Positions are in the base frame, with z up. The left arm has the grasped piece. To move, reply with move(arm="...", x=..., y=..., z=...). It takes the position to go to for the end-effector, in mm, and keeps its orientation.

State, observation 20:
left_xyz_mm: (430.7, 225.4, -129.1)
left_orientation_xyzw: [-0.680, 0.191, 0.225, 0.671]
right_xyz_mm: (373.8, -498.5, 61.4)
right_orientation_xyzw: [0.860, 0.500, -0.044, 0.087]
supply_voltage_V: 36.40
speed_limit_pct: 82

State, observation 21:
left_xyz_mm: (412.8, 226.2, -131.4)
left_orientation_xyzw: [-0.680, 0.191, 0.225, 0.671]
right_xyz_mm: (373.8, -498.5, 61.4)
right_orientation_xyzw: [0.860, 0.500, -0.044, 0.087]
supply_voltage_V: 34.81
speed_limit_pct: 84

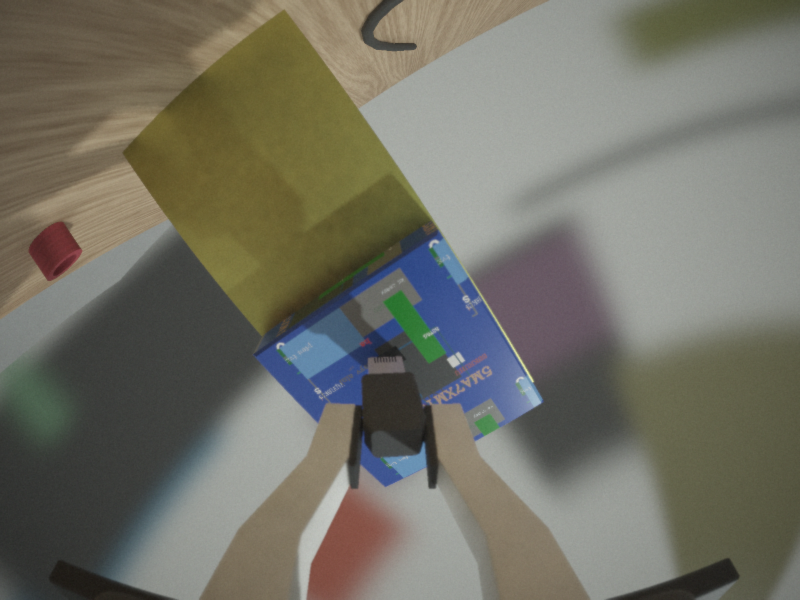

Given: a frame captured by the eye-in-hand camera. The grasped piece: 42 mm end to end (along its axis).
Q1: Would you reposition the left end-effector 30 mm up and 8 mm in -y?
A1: move(arm="left", x=412.8, y=218.2, z=-101.4)
